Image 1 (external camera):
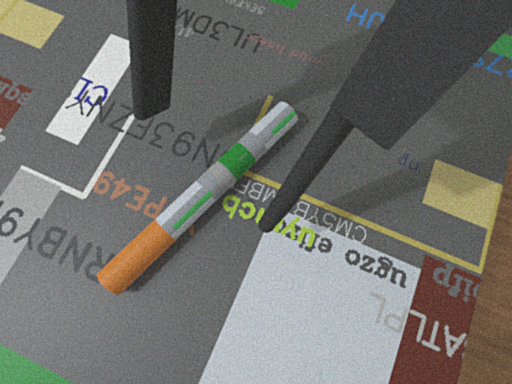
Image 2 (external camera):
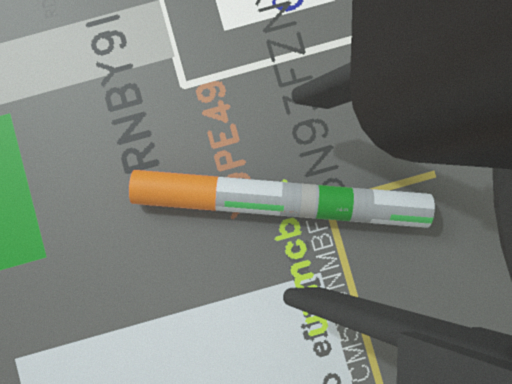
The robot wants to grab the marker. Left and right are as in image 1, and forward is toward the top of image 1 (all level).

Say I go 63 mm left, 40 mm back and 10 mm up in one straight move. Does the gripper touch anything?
No.
